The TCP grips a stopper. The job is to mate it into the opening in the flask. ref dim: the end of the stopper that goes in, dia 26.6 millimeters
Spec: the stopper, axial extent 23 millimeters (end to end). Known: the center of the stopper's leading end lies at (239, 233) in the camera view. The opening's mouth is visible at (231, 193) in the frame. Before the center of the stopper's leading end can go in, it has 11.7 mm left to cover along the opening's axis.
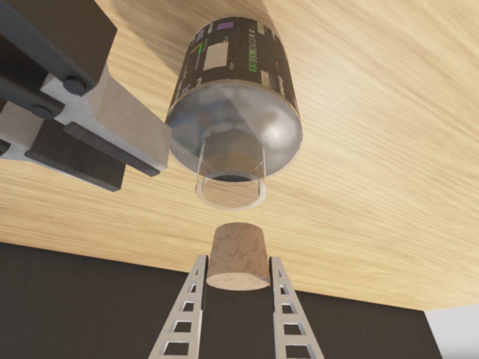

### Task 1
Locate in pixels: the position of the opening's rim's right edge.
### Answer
(260, 193)

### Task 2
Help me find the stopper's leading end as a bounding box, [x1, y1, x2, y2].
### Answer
[215, 222, 263, 242]

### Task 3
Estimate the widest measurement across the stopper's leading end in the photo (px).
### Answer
48 px

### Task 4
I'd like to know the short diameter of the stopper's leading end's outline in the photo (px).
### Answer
21 px

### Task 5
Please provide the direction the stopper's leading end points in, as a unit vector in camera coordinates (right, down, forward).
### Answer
[0.02, -0.79, 0.61]

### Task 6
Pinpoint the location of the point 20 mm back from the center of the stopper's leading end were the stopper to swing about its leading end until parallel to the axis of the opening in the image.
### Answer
(238, 274)

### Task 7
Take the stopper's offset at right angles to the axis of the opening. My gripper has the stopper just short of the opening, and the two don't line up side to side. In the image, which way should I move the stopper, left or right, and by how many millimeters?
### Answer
Left, 4.5 mm

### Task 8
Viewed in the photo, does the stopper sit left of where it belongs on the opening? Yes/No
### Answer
No

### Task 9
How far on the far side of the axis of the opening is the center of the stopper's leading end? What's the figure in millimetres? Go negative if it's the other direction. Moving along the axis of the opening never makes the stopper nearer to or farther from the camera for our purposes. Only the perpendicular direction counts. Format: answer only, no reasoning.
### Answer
18.2

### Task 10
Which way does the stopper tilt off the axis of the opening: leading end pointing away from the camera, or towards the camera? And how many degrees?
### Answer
0°
